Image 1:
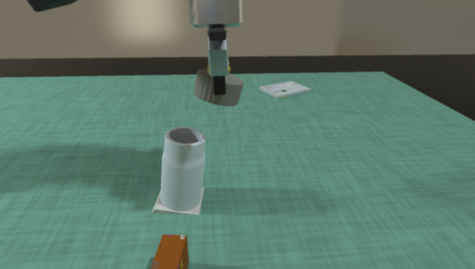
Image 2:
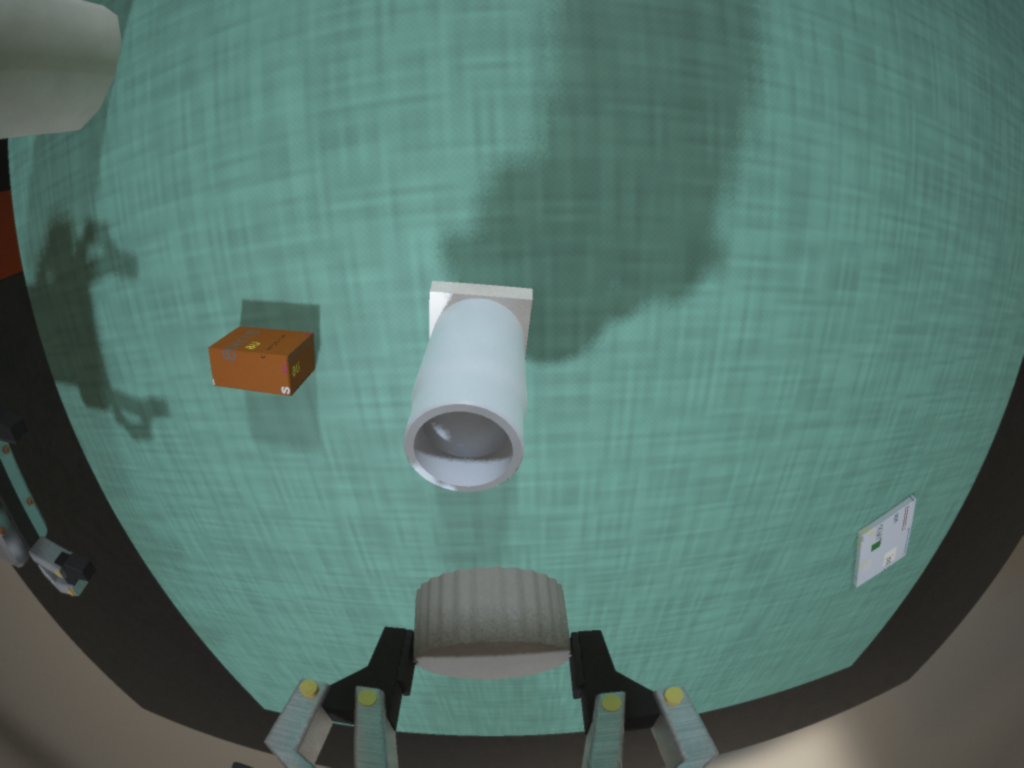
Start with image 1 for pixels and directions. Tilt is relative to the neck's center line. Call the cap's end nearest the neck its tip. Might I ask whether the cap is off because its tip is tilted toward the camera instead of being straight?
Yes
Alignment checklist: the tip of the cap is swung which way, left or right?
left
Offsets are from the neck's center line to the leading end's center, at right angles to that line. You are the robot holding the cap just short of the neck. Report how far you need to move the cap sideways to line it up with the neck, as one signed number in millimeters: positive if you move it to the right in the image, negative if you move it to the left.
-24 mm
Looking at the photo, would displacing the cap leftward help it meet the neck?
Yes
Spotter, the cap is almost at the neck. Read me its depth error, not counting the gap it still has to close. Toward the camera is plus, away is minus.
-9 mm
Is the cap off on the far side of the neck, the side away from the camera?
Yes
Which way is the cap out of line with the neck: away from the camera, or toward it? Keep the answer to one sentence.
It is out of line away from the camera.
